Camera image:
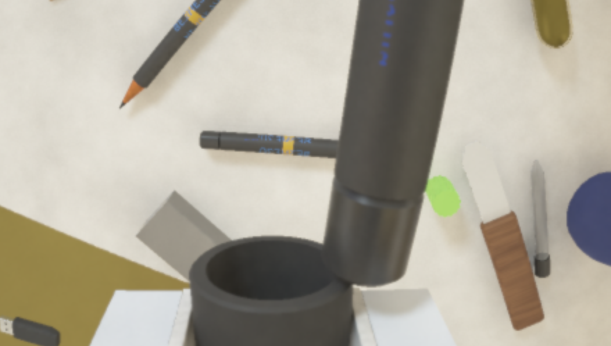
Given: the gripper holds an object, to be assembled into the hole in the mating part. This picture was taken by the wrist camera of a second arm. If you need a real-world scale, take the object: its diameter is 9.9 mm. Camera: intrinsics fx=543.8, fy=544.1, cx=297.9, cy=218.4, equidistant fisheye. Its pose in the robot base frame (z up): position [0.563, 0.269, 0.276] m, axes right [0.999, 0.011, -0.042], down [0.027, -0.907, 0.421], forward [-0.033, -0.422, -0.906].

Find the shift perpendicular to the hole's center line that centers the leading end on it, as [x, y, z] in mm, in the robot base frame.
[-10.6, -0.1, -1.7]

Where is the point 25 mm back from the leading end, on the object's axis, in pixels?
[403, 48]

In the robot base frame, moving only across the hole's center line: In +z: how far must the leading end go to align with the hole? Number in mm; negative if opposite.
-1.7

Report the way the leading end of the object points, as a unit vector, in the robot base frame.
[-0.10, -0.99, -0.04]

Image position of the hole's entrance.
[271, 267]

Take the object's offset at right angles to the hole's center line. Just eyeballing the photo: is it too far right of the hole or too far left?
It's too far right.

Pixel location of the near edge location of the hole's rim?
[265, 300]

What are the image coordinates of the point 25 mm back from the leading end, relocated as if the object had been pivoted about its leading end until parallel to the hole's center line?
[374, 43]

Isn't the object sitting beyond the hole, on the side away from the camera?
No

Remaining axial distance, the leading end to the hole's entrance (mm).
1.1 mm

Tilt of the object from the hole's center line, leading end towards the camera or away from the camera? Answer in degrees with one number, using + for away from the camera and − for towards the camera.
5.8

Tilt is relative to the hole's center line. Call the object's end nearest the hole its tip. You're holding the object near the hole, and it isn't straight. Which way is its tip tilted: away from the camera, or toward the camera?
away

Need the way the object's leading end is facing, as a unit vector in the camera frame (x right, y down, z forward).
[-0.11, 0.88, 0.46]

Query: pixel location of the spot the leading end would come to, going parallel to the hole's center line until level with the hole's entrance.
[362, 276]

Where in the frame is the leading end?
[362, 267]
